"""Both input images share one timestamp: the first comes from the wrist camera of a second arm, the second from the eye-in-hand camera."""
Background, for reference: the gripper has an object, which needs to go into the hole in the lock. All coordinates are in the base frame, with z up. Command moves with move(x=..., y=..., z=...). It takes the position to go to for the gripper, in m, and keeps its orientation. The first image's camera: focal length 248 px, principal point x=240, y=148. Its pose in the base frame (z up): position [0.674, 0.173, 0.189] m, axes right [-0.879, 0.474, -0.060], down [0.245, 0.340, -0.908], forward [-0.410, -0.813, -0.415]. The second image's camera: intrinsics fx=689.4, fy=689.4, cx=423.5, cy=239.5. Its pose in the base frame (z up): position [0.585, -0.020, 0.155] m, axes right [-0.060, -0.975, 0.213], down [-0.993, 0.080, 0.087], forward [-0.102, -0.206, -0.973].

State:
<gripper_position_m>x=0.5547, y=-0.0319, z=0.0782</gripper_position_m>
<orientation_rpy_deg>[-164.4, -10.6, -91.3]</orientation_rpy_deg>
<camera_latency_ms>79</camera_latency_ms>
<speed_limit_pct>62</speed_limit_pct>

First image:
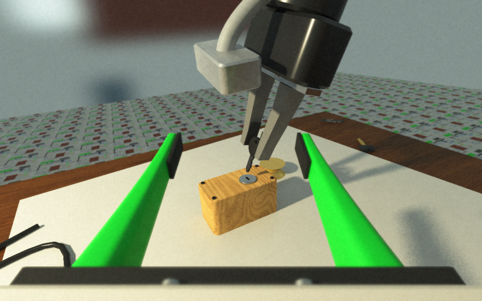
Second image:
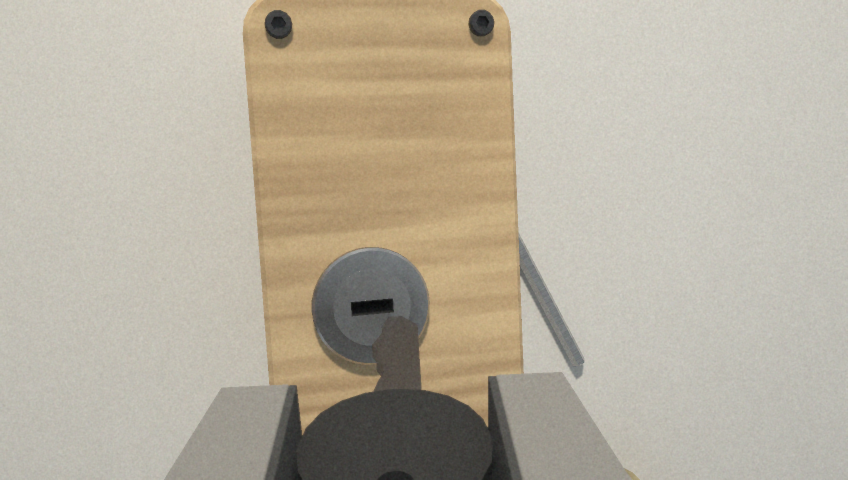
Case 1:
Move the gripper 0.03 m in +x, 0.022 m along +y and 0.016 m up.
move(x=0.5847, y=-0.0099, z=0.0942)
